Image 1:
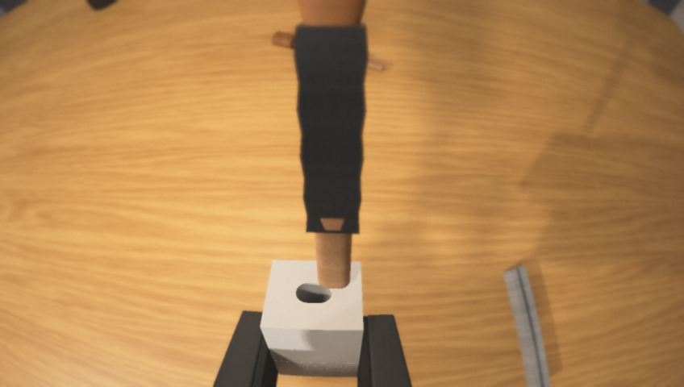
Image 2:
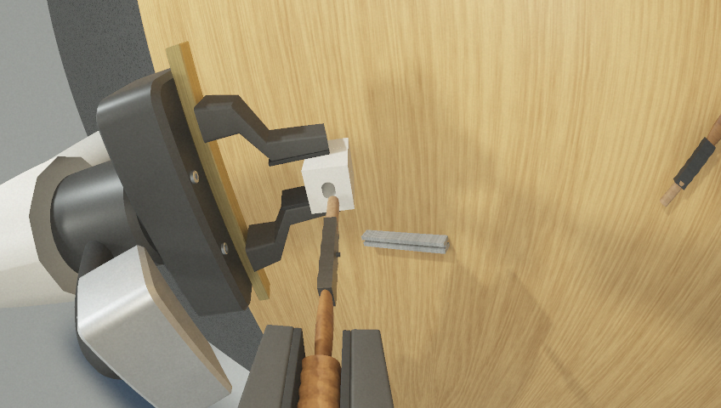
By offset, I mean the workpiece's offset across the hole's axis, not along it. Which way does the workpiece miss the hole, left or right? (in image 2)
right
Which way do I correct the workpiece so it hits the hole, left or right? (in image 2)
left
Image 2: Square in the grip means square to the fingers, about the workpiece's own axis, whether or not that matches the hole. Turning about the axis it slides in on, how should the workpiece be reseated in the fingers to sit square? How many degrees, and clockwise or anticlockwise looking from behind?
7 degrees clockwise
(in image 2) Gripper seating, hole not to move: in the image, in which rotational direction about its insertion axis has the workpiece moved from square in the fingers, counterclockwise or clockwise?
Counterclockwise
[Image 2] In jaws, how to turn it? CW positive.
+7°
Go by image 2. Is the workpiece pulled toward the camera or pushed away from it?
pushed
